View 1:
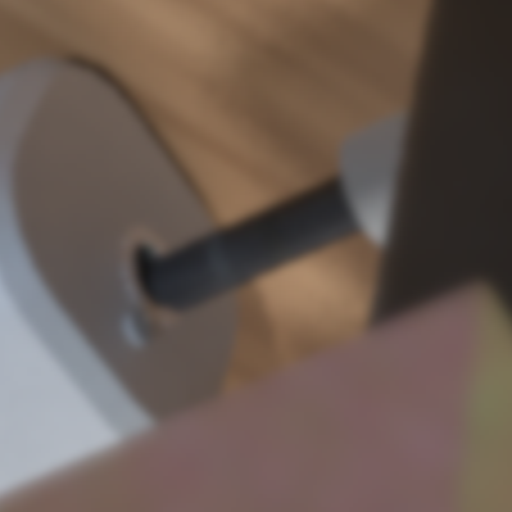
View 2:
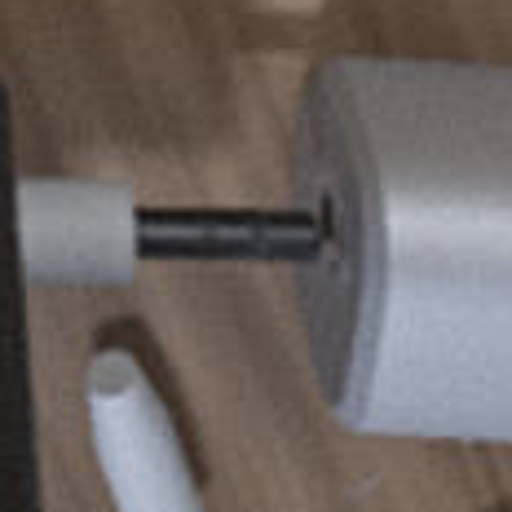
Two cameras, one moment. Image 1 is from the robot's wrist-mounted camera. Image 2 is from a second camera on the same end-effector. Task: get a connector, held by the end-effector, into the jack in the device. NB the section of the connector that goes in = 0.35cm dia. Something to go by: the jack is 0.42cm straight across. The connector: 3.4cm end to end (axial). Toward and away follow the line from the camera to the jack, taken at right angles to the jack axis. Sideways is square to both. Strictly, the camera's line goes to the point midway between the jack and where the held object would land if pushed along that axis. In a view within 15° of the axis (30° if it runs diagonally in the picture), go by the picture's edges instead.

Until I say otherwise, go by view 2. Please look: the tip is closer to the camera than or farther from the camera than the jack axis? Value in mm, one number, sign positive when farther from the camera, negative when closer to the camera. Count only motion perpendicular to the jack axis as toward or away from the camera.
-1.4
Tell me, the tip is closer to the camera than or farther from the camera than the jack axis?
Closer
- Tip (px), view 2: [316, 236]
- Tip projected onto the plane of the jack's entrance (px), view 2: [333, 236]
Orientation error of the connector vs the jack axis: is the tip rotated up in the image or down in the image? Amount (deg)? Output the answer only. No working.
2° up
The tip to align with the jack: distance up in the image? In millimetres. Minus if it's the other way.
+1.5
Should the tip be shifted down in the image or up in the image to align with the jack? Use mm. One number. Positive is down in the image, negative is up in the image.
-1.5
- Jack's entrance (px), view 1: [152, 275]
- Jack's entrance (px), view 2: [327, 214]
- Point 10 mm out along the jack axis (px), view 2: [193, 206]
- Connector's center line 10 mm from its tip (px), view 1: [311, 220]
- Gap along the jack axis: 1.2 mm
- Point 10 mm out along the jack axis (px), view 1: [301, 207]
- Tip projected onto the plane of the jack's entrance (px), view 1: [144, 296]
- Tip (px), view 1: [162, 288]
